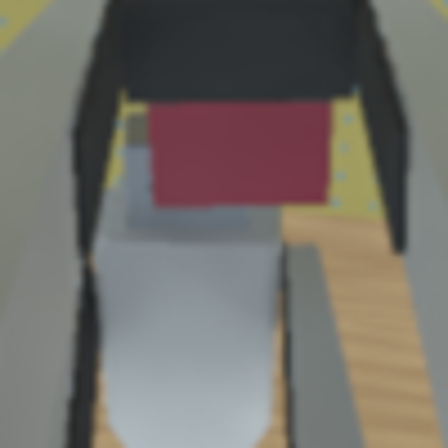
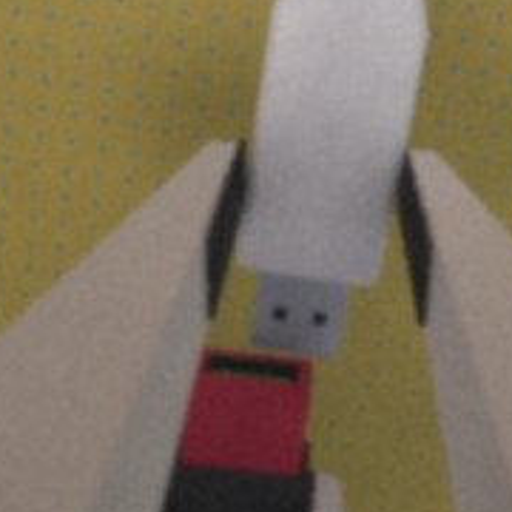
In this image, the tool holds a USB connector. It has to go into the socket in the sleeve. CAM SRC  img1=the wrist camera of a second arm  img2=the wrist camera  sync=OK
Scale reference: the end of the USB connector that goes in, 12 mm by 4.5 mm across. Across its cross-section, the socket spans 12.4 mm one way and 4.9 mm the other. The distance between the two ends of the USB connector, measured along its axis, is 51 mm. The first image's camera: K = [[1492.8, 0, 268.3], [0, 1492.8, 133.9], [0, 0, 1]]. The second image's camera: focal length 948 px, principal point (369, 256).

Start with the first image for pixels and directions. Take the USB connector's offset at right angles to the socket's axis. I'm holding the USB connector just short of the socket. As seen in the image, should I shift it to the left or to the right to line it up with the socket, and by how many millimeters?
To the right, 4.8 mm

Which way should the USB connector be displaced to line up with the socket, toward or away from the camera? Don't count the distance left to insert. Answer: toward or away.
toward

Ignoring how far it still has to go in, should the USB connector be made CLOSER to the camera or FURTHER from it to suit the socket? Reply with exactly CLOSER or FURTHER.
CLOSER

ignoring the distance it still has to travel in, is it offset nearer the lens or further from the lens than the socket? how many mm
further from the lens, 6.6 mm

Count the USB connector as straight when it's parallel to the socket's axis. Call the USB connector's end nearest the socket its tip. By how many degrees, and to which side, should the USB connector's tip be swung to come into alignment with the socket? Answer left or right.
2 degrees, left

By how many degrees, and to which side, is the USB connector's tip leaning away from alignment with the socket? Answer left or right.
2 degrees, right

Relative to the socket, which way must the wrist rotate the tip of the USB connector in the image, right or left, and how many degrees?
Left, 2 degrees
